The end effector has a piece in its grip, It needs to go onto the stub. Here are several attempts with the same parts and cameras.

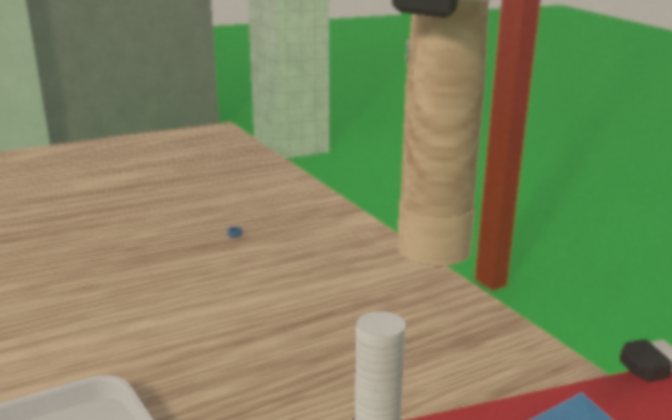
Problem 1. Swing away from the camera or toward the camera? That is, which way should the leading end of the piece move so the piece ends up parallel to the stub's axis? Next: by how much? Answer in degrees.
0 degrees
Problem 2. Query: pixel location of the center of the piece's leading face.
[434, 250]
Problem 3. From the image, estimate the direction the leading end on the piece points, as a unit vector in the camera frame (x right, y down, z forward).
[-0.05, 0.88, 0.47]

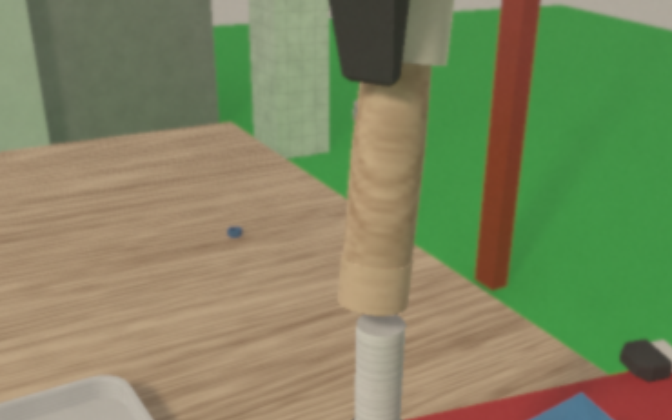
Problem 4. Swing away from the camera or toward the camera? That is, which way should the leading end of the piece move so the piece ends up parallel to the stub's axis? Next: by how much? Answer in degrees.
9 degrees away
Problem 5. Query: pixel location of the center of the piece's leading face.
[372, 303]
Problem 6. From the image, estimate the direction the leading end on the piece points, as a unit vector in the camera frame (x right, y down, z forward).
[-0.11, 0.94, 0.32]

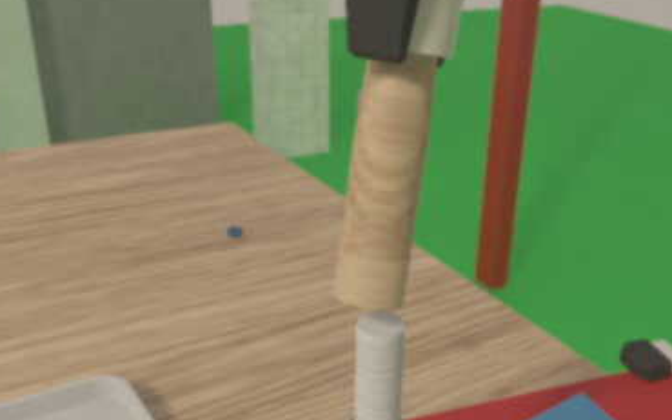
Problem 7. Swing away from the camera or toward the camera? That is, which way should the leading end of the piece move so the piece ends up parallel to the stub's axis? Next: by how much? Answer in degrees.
12 degrees away
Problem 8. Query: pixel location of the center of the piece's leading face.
[368, 298]
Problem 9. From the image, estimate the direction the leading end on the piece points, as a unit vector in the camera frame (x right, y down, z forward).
[-0.15, 0.95, 0.27]

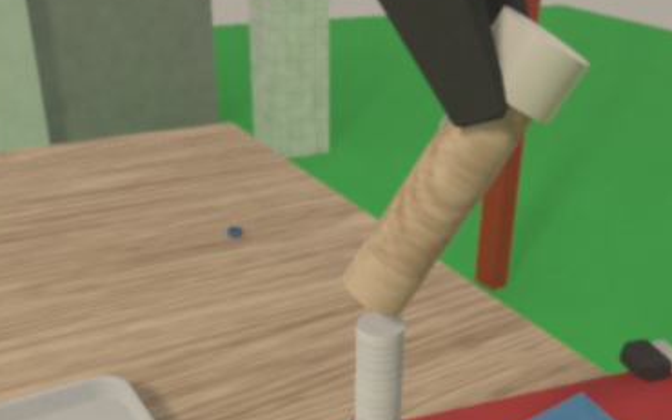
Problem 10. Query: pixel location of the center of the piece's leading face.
[372, 293]
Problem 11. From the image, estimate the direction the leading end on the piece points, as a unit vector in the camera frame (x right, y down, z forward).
[-0.53, 0.75, 0.39]

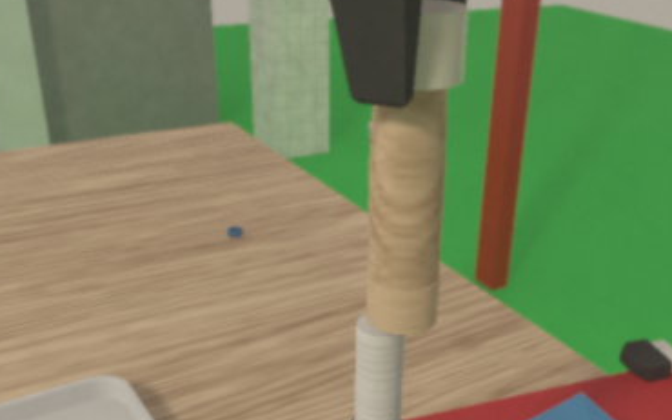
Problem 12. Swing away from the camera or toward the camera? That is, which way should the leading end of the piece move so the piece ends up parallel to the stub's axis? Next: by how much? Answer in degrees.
0 degrees
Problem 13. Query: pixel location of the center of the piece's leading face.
[401, 317]
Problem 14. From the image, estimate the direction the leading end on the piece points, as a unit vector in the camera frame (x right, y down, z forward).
[-0.04, 0.89, 0.46]

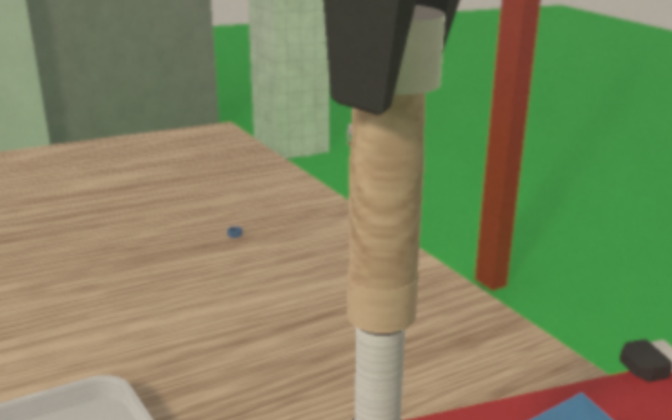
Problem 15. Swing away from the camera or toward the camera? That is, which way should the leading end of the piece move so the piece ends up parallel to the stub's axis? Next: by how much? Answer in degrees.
0 degrees
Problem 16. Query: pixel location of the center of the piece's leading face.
[381, 315]
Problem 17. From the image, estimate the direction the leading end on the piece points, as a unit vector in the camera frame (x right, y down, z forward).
[-0.05, 0.88, 0.47]

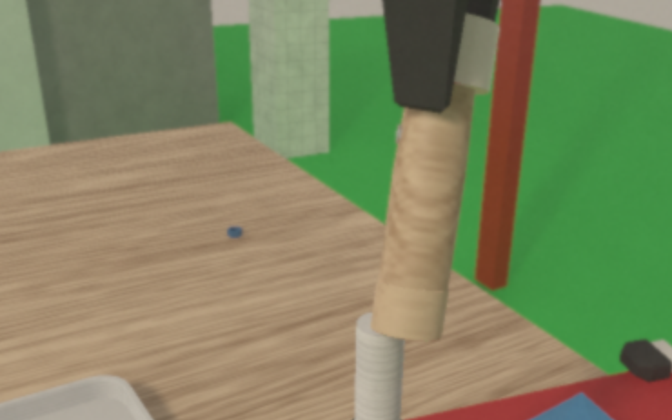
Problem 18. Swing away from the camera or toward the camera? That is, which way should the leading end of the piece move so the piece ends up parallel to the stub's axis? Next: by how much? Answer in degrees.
20 degrees away
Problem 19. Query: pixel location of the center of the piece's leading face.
[406, 332]
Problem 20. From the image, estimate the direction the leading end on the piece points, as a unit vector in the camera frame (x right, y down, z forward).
[-0.14, 0.98, 0.13]
